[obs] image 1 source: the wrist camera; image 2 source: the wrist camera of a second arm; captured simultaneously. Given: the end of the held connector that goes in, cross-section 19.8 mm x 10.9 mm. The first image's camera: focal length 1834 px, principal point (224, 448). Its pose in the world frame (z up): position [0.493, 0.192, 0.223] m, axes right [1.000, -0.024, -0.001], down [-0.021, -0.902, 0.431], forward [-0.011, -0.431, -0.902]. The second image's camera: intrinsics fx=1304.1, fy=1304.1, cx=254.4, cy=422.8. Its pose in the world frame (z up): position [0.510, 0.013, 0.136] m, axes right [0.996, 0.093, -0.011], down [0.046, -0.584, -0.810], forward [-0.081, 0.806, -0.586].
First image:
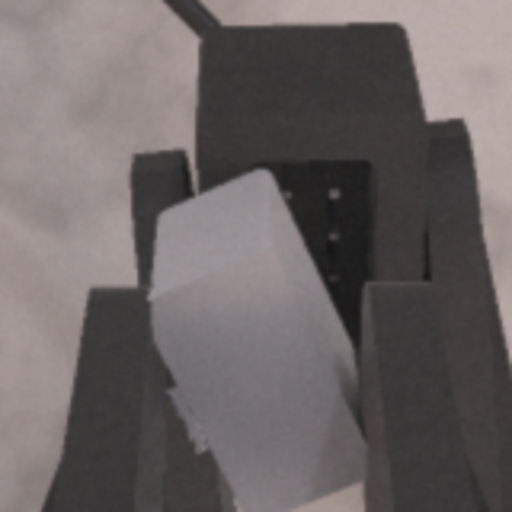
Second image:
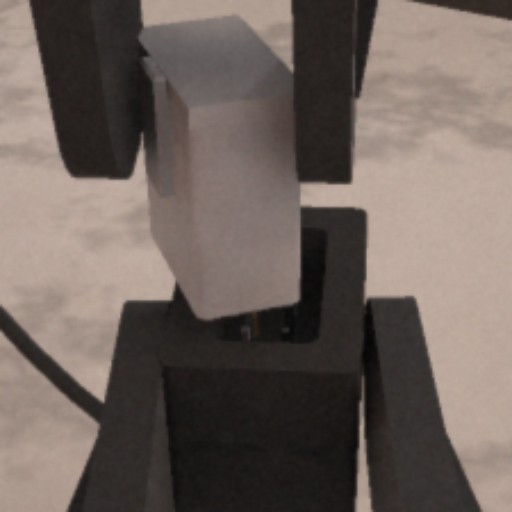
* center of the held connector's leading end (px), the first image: (256, 285)
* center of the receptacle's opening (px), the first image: (311, 265)
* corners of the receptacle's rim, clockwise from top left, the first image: (245, 162), (377, 159), (373, 363), (249, 365)
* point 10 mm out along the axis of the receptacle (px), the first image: (315, 318)
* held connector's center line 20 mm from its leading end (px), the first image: (260, 377)
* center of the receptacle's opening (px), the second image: (269, 281)
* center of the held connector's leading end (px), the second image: (222, 266)
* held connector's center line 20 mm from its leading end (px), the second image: (216, 85)
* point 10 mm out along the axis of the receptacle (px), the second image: (267, 202)
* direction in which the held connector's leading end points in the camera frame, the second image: [0.01, 0.80, 0.60]
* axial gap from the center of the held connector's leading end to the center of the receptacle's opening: 2.3 mm
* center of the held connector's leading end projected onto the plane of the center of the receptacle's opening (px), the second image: (223, 284)
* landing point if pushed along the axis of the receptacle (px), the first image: (256, 274)

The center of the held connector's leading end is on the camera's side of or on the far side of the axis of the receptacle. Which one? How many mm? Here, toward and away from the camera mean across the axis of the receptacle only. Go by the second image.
camera's side, 0.1 mm

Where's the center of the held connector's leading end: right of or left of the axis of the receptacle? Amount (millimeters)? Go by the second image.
left, 5.0 mm

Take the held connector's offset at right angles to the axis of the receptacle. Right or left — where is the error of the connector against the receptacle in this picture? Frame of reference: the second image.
Left

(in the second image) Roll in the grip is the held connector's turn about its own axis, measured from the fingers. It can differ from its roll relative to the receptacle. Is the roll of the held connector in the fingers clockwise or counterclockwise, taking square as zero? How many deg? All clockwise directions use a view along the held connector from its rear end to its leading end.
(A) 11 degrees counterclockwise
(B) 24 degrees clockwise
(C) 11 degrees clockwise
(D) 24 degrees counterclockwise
D

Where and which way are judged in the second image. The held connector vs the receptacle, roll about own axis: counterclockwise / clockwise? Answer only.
counterclockwise

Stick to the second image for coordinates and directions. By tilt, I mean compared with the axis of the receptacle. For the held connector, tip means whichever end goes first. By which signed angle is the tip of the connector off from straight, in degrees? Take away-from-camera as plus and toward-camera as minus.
-6°

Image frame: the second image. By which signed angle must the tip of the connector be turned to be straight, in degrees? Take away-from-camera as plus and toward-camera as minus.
+6°

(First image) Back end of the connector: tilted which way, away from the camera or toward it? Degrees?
Toward the camera, 6°

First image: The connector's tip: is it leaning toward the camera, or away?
away
